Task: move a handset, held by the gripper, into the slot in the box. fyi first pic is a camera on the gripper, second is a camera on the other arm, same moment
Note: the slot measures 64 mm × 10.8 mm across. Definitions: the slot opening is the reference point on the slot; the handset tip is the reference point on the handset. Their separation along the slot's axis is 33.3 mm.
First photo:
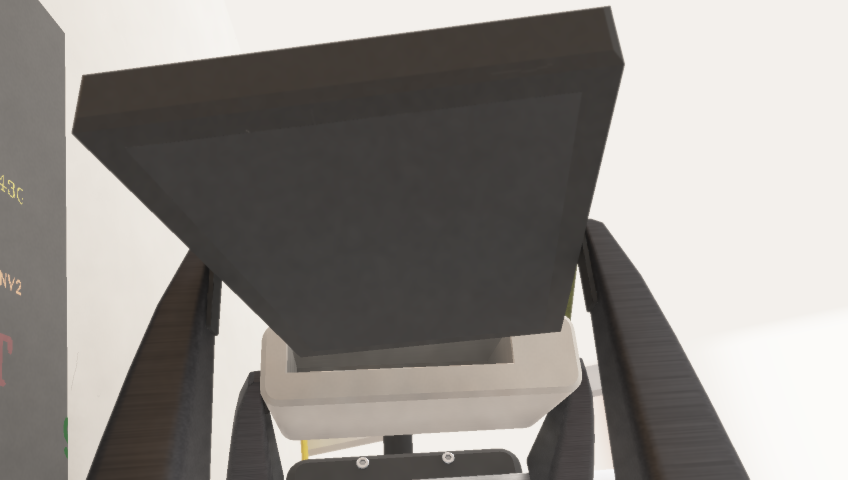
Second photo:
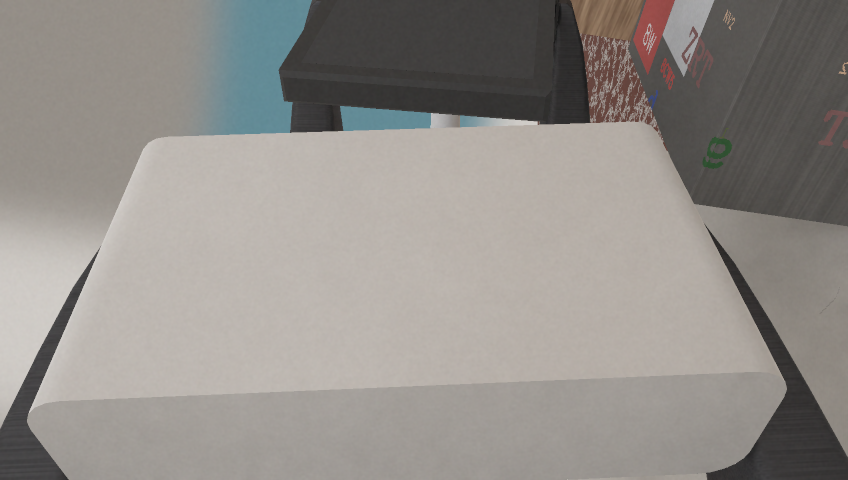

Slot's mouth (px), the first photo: x=401, y=348
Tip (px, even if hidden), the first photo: x=428, y=329
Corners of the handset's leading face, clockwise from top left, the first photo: x=306, y=329, x=550, y=304, x=554, y=328, x=306, y=353
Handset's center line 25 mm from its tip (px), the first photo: x=415, y=292
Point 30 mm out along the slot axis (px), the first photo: x=408, y=312
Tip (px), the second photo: x=411, y=98
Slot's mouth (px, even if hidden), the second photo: x=438, y=168
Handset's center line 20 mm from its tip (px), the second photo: x=425, y=55
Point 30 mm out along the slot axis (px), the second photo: x=430, y=83
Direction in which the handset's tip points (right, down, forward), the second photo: [-0.16, 0.68, -0.72]
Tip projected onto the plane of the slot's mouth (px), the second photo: x=416, y=192
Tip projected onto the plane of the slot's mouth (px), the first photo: x=416, y=367
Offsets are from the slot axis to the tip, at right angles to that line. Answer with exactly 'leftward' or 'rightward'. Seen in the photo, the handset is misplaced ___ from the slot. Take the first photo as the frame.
rightward
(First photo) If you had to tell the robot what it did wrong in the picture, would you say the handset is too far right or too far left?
I'd say it's too far right.
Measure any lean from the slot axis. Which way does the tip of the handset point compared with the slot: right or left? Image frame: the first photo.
Right
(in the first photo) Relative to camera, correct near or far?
Far
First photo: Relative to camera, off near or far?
Near
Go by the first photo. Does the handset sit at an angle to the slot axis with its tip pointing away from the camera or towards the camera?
Away
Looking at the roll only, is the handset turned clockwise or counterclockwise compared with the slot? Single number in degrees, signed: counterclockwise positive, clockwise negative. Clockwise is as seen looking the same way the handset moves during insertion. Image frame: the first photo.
0
